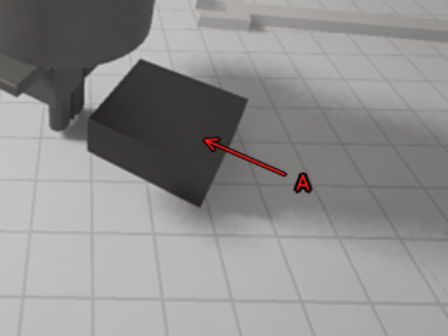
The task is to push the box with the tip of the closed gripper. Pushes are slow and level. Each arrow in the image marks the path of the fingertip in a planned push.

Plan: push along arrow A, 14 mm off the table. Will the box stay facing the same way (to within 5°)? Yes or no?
Yes
